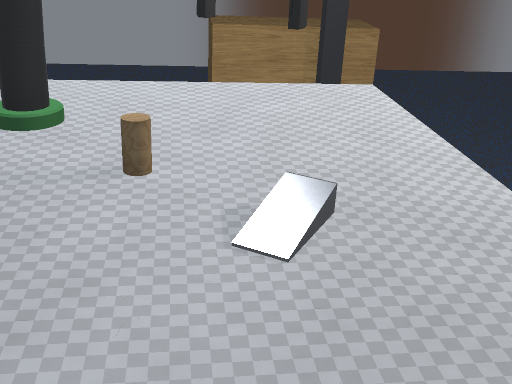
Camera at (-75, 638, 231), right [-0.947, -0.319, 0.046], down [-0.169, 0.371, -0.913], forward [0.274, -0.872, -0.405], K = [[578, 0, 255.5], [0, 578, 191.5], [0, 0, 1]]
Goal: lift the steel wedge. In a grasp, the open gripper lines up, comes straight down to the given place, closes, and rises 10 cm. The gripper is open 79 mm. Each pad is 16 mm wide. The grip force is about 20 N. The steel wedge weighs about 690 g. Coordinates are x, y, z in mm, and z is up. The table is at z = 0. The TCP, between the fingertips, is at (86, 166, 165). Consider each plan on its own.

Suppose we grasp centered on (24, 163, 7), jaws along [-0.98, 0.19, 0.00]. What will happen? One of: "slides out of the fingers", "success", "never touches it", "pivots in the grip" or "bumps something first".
success

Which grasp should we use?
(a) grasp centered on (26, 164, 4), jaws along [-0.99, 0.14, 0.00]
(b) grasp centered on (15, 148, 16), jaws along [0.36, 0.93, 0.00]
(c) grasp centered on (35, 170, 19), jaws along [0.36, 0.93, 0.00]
(a)

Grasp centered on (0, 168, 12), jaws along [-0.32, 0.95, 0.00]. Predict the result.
It slips out as the fingers close.

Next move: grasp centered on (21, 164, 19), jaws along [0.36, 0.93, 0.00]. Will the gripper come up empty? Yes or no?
Yes

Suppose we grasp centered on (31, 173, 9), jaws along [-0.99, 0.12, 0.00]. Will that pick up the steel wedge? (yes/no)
yes

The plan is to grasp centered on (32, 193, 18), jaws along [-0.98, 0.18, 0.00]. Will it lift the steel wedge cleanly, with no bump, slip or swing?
Yes.

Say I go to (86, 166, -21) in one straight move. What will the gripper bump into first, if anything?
The steel wedge

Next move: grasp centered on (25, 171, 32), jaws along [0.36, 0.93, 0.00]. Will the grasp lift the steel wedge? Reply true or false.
false

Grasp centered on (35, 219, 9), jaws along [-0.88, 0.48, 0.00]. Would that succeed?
No.

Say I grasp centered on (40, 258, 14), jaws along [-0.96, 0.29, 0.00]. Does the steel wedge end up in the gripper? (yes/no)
no

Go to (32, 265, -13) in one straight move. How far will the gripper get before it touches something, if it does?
About 195 mm

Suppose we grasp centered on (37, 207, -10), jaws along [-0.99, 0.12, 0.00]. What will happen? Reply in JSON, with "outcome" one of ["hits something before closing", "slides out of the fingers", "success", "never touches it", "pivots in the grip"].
{"outcome": "hits something before closing"}

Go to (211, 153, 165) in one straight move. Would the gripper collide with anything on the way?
No
